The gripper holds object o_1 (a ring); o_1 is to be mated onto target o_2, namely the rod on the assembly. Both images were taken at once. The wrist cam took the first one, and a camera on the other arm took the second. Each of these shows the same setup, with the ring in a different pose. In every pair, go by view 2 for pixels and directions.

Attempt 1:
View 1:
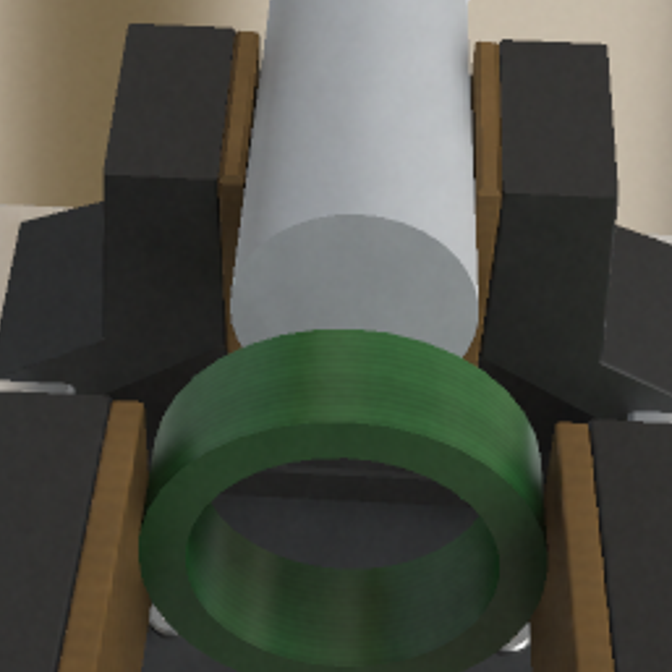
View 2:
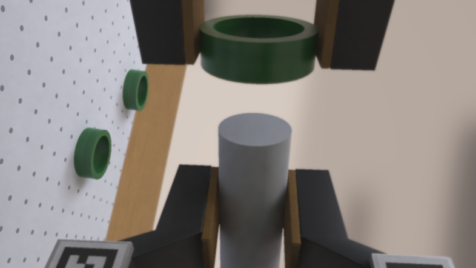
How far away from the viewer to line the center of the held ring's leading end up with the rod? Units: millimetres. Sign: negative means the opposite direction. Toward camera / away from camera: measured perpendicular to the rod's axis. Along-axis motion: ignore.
0
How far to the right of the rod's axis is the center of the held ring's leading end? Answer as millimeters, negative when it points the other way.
0
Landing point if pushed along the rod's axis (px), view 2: (254, 128)

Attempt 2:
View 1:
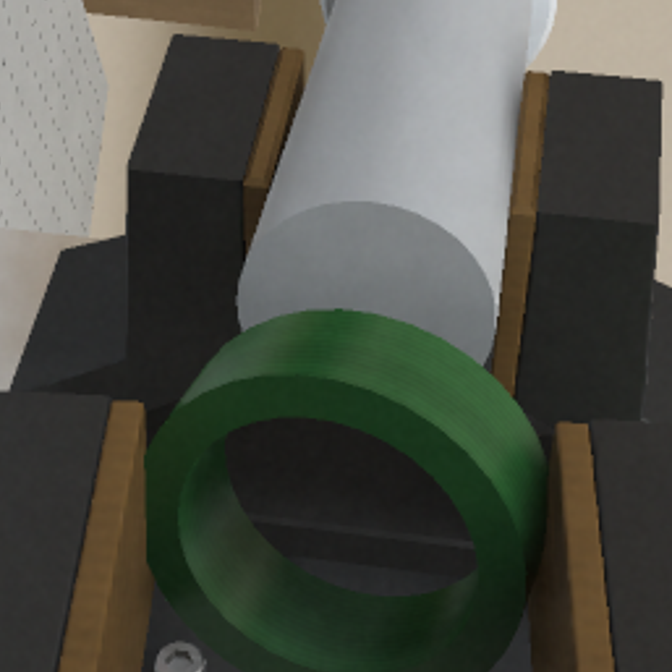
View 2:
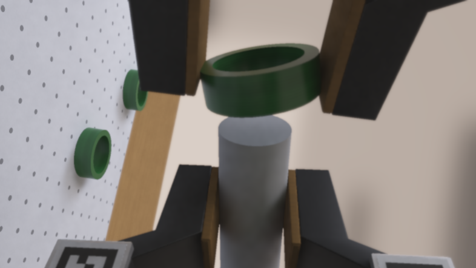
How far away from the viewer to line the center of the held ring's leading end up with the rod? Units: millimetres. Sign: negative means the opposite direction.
6
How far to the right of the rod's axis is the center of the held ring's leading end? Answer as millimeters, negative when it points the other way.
2
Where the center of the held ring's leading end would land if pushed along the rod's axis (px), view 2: (260, 139)
